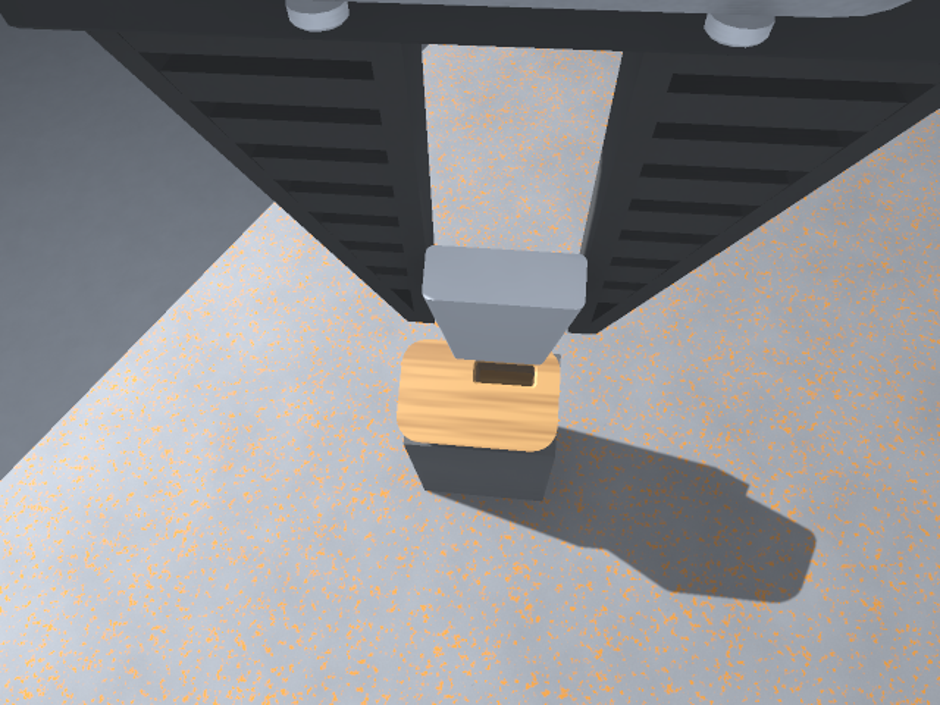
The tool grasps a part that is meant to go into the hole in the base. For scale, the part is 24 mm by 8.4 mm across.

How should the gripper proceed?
Swing the part's tail end 2° to the left, pivoting on its leading end. Move the part 0.20 cm toward the top of the picture. Then push it straight in.
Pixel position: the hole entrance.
(505, 373)
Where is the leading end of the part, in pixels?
(499, 346)
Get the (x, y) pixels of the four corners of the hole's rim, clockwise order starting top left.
(476, 361), (535, 365), (534, 386), (474, 382)
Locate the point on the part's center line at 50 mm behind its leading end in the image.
(502, 301)
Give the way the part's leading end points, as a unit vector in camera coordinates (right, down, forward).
[0.05, 0.14, 0.99]
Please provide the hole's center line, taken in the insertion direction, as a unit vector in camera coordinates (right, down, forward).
[0.09, 0.15, 0.98]
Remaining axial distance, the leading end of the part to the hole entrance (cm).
Unclear from nearly end-on: roughly 7.10 to 9.50 cm. A look from the side would settle it.
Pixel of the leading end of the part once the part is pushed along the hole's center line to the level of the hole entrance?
(504, 378)
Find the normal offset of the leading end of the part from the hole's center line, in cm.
0.20 cm
